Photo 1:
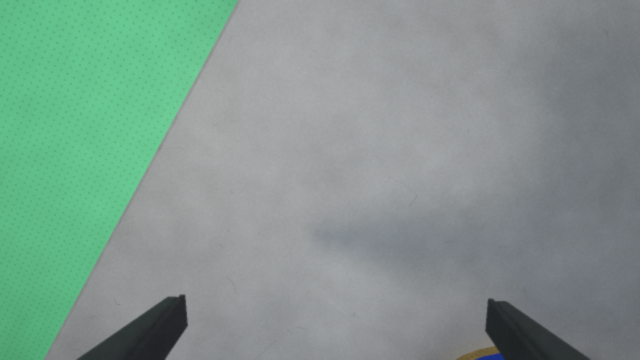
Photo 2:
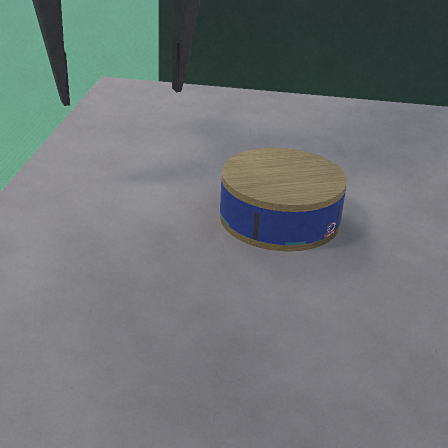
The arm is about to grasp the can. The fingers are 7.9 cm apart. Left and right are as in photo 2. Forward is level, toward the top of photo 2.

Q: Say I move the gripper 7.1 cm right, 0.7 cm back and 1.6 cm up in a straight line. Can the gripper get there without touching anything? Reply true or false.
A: true
